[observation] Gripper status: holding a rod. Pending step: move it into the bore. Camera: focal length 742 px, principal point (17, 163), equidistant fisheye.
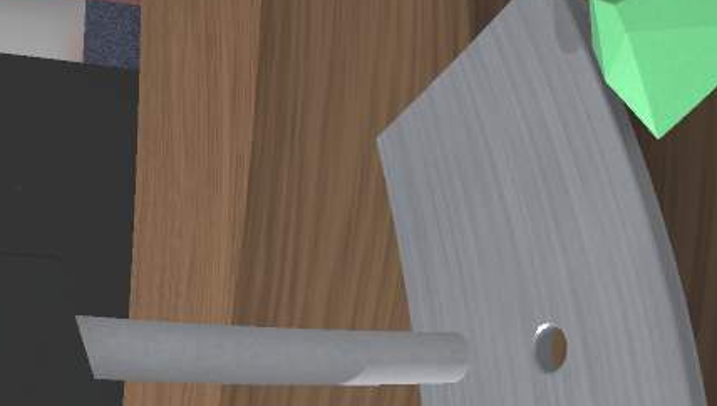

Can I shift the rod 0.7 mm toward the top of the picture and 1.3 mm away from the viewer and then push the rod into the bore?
Yes. It's already straight, so go ahead.

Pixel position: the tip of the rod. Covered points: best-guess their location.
(456, 357)

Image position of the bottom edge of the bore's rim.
(548, 371)

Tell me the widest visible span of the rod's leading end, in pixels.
41 px

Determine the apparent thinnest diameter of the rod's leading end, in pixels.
26 px

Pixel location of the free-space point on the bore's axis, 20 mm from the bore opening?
(458, 352)

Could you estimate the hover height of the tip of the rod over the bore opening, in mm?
21.5 mm

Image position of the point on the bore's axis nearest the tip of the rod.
(450, 352)

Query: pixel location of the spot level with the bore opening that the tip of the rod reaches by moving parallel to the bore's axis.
(554, 352)
